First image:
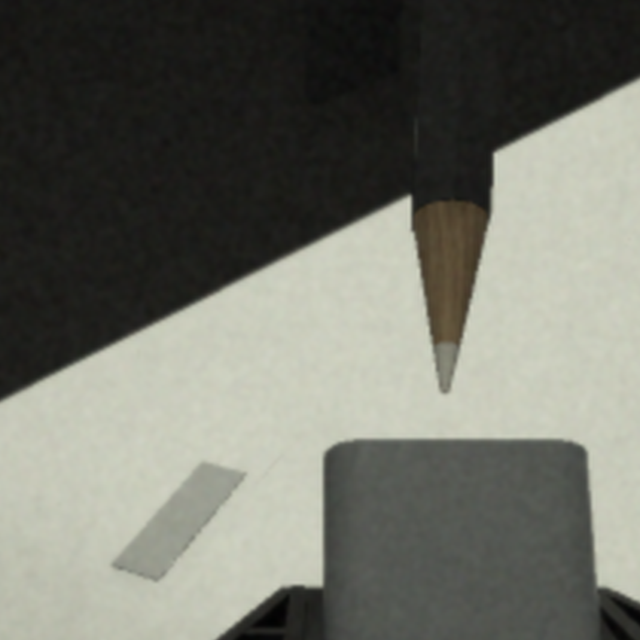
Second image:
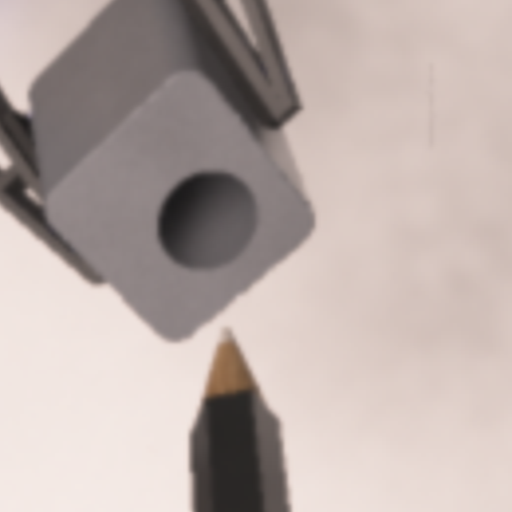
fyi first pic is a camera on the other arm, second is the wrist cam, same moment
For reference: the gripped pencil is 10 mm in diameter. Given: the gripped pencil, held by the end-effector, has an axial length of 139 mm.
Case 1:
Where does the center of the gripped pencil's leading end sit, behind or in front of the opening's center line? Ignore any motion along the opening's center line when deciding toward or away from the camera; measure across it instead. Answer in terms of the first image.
Behind
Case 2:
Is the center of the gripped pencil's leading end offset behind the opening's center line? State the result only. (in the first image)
Yes
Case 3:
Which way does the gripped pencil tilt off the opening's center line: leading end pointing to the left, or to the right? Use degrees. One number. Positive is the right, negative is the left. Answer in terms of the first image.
-4
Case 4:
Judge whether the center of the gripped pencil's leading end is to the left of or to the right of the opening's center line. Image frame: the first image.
Right
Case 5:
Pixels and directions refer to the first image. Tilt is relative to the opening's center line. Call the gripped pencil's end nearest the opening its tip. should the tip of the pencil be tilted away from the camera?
no
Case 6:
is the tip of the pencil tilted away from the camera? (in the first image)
yes
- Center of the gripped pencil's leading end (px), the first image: (444, 392)
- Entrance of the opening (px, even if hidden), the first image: (422, 505)
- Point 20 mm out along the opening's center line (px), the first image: (418, 332)
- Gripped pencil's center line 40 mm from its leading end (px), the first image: (455, 65)
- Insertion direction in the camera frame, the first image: [0.00, 0.96, -0.29]
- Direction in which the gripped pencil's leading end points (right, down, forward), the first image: [-0.05, 0.98, -0.18]
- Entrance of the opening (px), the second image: (207, 221)
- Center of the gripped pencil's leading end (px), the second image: (225, 330)
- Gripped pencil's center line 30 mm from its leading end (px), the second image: (238, 480)
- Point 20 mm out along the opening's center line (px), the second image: (232, 313)
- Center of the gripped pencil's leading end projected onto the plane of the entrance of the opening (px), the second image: (207, 261)
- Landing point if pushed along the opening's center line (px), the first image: (449, 520)
